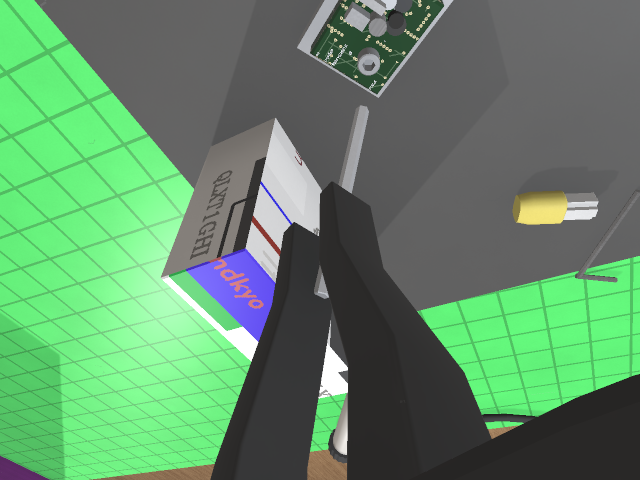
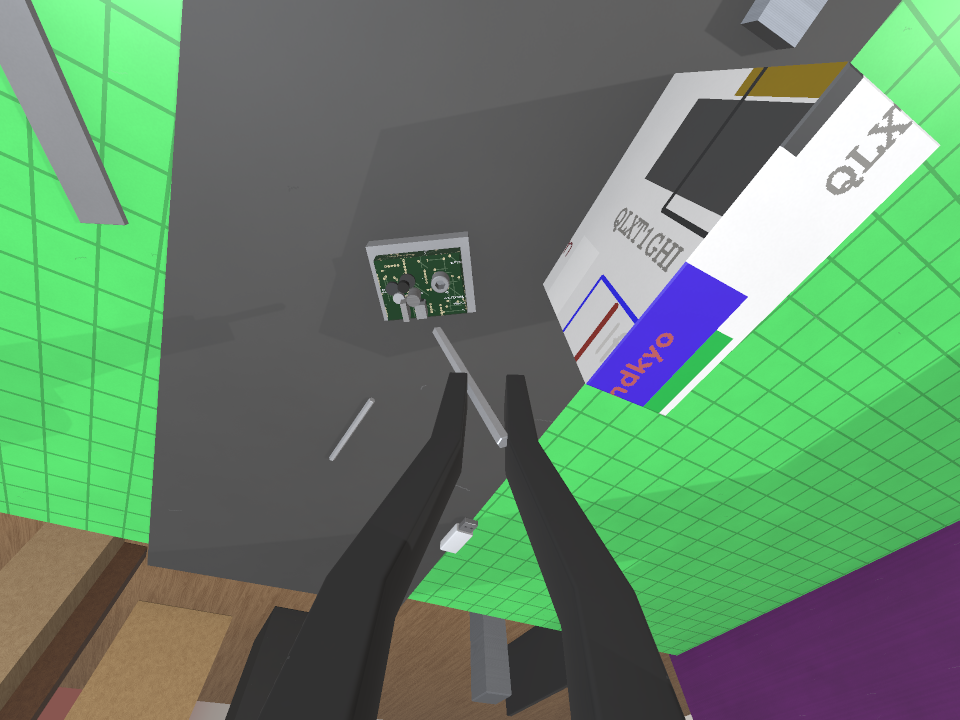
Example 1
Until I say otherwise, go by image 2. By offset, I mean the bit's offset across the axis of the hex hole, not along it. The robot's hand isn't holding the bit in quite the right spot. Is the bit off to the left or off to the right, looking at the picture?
It's off to the right.

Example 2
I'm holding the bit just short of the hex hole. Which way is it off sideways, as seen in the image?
Right.

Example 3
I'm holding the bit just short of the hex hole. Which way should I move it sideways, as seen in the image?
Left.

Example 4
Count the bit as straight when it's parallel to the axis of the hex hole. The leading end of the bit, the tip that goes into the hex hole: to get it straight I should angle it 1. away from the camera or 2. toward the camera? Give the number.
2

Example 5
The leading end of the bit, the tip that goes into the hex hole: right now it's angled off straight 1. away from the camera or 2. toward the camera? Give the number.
1

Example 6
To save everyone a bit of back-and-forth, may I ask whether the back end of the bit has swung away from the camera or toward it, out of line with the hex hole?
Toward

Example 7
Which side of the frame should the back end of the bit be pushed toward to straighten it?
Left

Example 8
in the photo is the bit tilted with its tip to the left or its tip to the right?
left

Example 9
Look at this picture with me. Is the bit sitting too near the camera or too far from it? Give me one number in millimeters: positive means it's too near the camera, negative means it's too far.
-3.2 mm

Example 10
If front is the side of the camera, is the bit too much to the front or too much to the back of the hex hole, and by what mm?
Too much to the back, 3.2 mm.

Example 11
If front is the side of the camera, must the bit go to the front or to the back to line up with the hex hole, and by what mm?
To the front, 3.2 mm.
